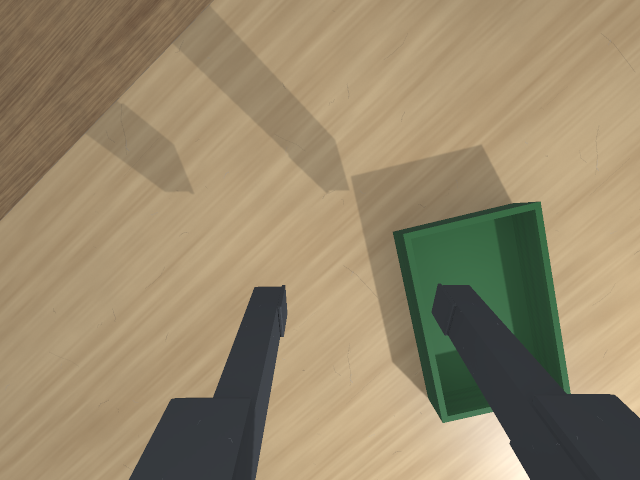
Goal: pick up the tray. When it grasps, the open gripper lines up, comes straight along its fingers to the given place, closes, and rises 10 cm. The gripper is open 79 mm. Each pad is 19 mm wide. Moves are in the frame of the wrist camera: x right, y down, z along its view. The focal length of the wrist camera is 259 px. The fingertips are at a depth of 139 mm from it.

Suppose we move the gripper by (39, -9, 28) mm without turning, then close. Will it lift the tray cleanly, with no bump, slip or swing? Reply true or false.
true

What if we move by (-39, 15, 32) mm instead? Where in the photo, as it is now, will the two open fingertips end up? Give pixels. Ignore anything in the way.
(233, 311) and (353, 310)

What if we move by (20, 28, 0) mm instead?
(323, 352) and (470, 351)

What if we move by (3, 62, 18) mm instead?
(295, 395) and (426, 394)

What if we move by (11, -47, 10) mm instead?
(308, 214) and (445, 213)

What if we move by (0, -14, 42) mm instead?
(294, 265) and (407, 264)

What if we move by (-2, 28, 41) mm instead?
(292, 326) and (405, 325)

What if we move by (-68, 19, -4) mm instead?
(155, 337) and (307, 336)
